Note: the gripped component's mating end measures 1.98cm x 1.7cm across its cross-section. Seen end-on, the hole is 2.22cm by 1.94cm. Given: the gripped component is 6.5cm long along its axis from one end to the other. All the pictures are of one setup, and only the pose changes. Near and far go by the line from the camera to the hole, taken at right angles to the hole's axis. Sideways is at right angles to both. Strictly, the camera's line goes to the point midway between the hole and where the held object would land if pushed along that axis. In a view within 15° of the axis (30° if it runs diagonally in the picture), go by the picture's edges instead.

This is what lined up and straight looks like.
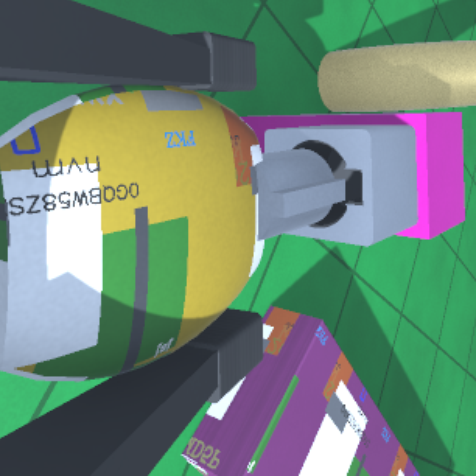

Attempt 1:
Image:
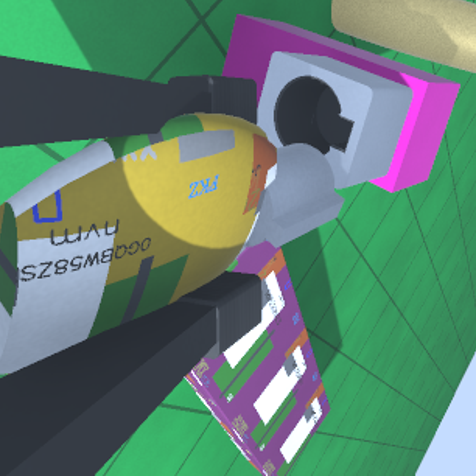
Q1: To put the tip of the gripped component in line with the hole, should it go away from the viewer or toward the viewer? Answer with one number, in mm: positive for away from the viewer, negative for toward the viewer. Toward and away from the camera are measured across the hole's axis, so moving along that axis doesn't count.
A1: 2.2
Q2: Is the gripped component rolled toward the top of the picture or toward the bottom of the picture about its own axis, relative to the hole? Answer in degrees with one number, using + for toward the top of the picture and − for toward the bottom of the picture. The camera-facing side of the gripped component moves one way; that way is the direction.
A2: -9.1
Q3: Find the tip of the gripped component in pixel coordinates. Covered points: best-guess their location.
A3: [305, 179]
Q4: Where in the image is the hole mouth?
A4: [306, 117]
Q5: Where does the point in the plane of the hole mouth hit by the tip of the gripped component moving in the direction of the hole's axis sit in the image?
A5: [322, 175]

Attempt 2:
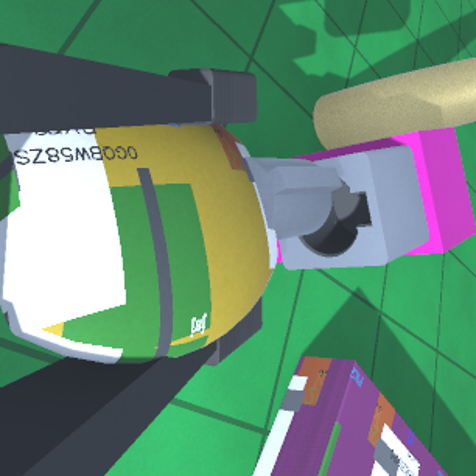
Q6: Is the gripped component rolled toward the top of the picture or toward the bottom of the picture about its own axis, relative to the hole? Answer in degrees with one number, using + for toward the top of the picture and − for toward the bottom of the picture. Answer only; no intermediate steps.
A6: 15.9
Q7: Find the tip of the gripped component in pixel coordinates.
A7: [302, 196]
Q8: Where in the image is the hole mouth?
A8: [323, 213]
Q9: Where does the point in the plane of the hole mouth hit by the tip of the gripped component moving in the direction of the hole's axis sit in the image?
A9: [321, 191]

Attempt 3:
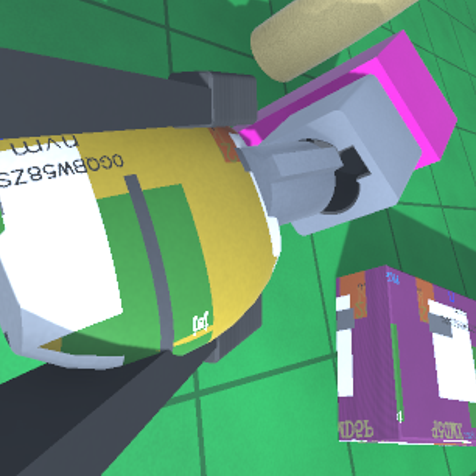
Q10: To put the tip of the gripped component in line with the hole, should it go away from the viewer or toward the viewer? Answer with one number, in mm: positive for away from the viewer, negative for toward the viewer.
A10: 0.6
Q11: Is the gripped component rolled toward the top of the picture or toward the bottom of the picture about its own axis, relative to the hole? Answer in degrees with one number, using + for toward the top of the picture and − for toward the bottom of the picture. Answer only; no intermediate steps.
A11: 7.3
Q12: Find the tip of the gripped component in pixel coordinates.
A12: [305, 177]
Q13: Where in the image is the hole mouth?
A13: [318, 177]
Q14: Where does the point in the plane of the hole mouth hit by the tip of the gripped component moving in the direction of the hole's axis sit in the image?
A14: [312, 169]

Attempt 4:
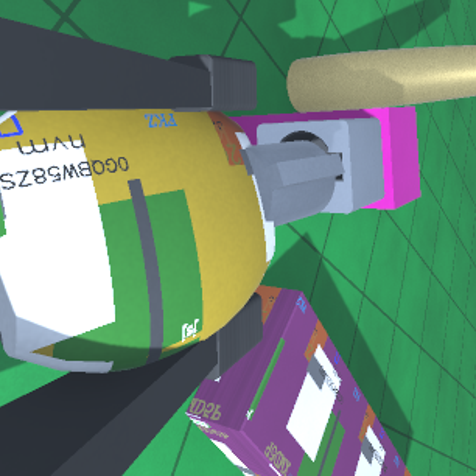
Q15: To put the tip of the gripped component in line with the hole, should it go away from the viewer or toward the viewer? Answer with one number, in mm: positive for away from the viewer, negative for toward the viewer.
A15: 16.0
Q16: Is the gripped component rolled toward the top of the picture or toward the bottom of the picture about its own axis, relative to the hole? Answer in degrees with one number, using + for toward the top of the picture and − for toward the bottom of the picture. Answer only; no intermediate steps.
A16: 18.0
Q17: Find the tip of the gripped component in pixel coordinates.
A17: [305, 177]
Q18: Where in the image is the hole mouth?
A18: [302, 166]
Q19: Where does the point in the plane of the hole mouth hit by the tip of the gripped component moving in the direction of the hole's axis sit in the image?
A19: [353, 165]

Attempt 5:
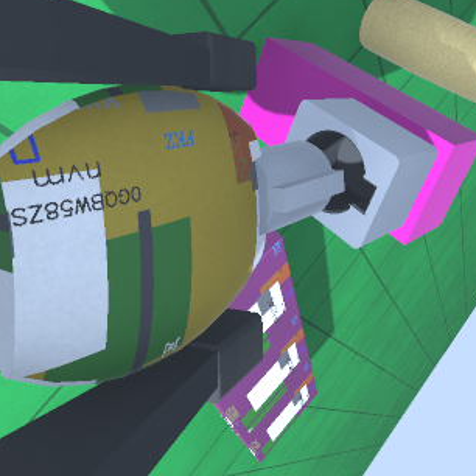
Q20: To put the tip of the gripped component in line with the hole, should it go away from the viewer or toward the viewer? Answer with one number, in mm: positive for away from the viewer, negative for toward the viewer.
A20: 0.1
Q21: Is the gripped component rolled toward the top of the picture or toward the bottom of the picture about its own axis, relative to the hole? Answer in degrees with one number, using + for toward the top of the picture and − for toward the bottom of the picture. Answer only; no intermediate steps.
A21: 28.8
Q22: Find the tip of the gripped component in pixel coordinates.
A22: [304, 177]
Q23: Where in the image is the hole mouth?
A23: [329, 171]
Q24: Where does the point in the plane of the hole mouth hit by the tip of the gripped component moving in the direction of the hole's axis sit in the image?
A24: [329, 171]

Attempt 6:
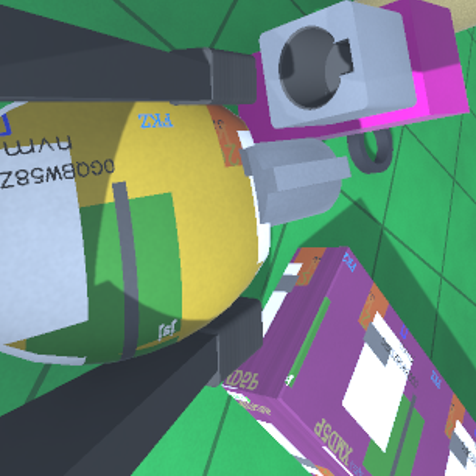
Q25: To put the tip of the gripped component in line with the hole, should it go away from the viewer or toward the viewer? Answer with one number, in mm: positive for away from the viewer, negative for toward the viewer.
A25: 5.6
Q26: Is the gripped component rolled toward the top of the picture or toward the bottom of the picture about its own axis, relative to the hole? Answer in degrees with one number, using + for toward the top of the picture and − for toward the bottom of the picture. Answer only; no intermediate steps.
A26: 4.5
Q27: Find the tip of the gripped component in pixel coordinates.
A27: [314, 175]
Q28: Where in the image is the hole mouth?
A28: [309, 68]
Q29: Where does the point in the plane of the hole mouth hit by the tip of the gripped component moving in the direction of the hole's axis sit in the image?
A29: [333, 171]

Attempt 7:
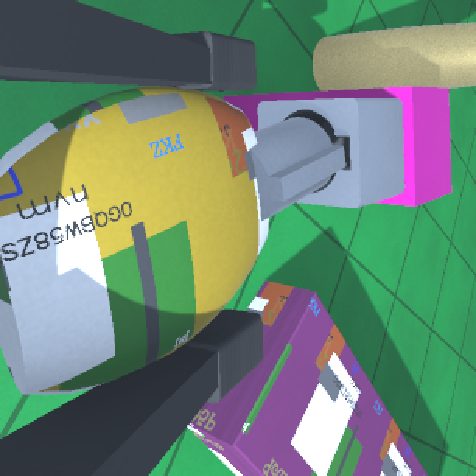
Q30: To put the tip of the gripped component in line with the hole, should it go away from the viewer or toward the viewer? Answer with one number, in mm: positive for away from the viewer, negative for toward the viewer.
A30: 5.7
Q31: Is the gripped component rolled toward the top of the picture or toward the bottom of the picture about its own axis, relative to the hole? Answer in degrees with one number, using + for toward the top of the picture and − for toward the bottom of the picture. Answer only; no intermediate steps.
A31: -1.4
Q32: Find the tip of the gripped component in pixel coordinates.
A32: [305, 152]
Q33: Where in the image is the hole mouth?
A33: [305, 151]
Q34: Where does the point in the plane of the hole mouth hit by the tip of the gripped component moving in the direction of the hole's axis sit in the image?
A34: [324, 150]
